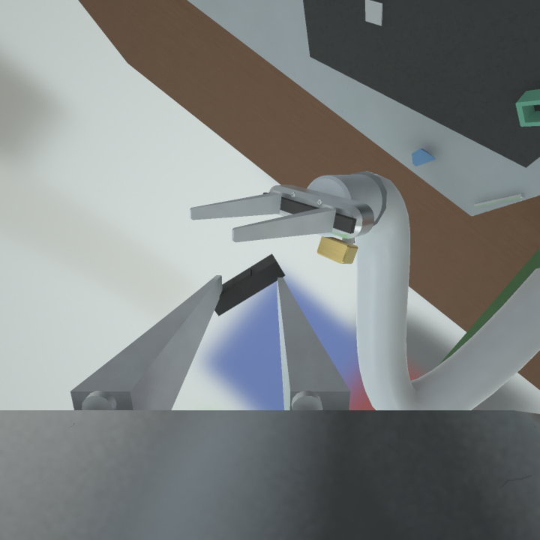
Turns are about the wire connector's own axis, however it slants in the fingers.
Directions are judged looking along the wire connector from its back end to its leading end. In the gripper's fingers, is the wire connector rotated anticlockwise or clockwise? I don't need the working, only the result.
anticlockwise

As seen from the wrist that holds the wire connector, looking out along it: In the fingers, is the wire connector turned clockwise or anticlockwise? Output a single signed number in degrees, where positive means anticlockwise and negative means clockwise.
32

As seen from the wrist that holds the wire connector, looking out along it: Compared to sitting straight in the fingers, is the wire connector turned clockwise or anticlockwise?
anticlockwise

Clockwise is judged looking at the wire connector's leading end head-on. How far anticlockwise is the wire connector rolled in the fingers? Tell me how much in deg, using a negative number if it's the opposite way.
-32
